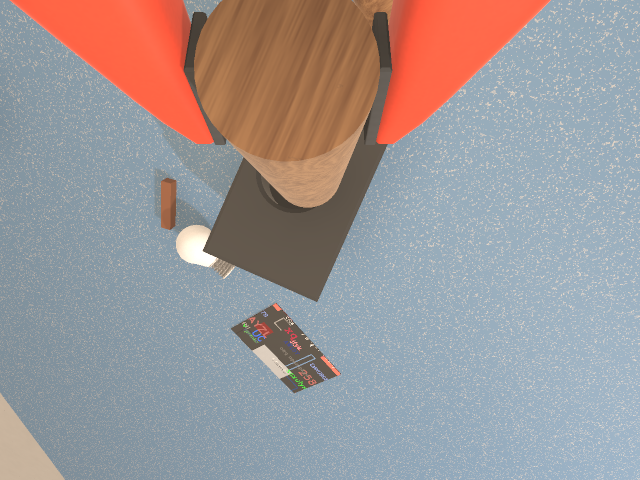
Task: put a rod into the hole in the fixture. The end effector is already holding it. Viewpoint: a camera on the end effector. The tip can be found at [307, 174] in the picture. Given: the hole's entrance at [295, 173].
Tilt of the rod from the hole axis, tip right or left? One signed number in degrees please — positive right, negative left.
0

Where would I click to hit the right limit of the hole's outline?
[329, 173]

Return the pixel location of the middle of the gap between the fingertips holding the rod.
[295, 120]

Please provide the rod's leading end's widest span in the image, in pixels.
67 px

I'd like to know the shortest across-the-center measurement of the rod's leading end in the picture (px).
66 px

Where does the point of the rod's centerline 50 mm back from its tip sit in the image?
[302, 150]

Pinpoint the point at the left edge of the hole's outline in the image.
[260, 173]

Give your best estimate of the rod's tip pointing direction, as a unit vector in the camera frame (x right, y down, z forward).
[0.00, -0.02, 1.00]

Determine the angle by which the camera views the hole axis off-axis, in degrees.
10°

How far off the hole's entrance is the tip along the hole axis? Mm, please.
Can't tell exactly from nearly end-on: roughly 0 to 6 mm. A side view would settle it.

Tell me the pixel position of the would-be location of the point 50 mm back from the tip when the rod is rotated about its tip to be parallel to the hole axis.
[302, 150]

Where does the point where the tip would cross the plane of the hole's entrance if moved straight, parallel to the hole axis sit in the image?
[307, 174]
